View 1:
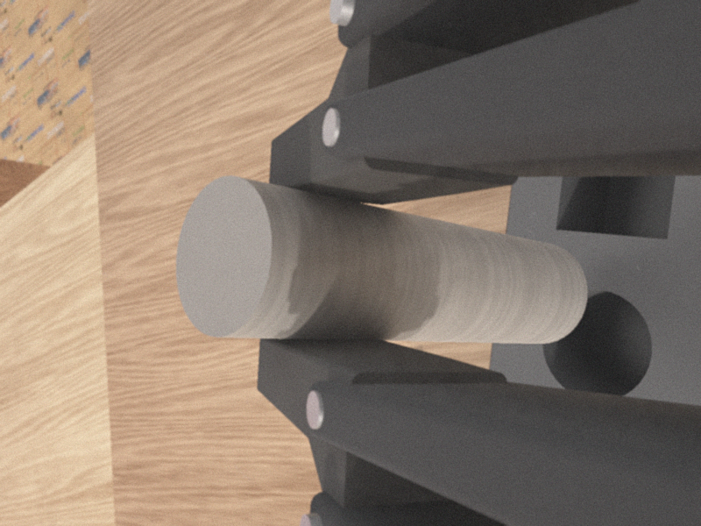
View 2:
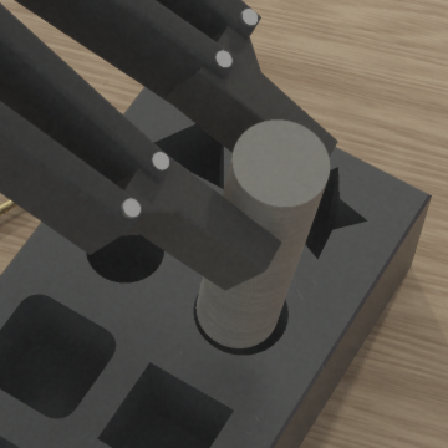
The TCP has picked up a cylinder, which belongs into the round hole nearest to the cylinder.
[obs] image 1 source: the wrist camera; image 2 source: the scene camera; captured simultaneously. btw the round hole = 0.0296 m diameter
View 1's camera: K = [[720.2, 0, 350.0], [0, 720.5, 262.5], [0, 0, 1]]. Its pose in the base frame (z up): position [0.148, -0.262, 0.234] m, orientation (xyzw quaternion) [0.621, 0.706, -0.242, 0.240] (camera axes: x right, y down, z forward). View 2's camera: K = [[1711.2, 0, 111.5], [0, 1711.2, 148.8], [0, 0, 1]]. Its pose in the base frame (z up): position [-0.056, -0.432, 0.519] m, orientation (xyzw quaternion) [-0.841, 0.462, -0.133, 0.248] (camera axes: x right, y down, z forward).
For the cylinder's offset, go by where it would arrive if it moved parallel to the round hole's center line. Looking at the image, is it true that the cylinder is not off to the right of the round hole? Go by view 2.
Yes
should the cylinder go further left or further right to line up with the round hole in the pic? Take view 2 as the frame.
further right
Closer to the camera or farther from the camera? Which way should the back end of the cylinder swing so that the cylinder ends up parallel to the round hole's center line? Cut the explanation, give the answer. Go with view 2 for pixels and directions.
farther
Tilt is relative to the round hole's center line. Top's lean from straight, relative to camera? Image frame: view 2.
4° toward the camera.
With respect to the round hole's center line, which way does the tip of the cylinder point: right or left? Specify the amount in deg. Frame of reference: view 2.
4° left
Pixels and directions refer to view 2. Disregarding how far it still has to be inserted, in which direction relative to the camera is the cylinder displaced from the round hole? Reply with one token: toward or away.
toward
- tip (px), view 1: [540, 293]
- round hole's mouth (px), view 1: [594, 345]
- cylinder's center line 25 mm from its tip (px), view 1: [480, 286]
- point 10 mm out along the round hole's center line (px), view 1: [579, 346]
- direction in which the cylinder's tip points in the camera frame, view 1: [0.70, 0.09, 0.71]
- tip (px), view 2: [237, 309]
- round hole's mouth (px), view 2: [241, 312]
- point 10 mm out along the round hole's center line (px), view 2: [242, 297]
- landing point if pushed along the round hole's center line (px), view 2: [232, 351]
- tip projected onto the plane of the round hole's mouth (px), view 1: [584, 294]
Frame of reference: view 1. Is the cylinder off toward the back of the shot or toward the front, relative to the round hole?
Toward the back
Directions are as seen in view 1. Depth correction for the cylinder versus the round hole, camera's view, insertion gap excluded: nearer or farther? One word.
nearer
